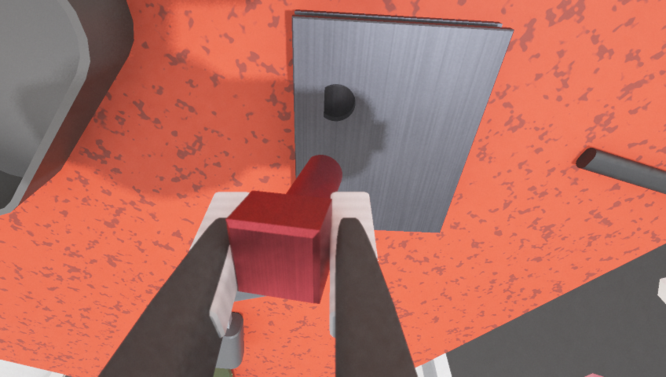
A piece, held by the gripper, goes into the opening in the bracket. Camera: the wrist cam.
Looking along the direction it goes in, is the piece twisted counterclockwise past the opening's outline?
Yes.
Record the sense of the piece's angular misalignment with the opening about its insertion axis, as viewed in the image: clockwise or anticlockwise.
anticlockwise
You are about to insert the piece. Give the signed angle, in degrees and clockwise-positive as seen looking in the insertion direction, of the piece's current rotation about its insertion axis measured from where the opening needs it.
-3°
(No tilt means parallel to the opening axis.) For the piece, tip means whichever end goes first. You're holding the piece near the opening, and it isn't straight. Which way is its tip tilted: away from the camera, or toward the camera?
away
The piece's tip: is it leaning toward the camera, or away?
away
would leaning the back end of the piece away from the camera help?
yes
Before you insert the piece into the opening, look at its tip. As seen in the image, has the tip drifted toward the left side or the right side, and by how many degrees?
The right side, 10 degrees
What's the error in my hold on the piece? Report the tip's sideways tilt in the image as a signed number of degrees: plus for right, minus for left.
10°
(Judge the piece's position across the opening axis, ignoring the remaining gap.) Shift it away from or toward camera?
Toward
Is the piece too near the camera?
No
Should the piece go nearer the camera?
Yes
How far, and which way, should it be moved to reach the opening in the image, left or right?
3.4 mm right
